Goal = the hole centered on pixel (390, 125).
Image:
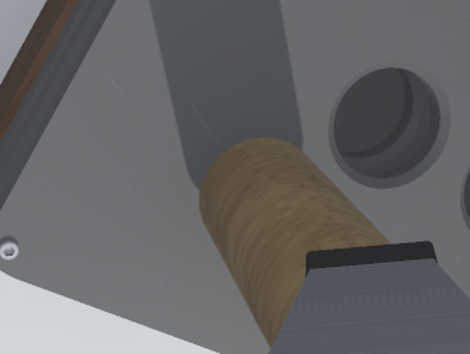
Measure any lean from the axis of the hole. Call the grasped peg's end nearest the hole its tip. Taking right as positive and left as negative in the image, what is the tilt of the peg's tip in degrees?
2°
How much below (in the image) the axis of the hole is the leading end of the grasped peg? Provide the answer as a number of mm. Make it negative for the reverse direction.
10
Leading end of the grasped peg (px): (260, 196)
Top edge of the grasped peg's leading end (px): (258, 137)
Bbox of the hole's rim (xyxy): [336, 69, 443, 180]
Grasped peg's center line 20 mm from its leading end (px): (281, 225)
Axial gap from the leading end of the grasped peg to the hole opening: 9 mm
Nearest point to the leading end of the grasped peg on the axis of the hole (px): (404, 135)
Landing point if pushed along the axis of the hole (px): (251, 185)
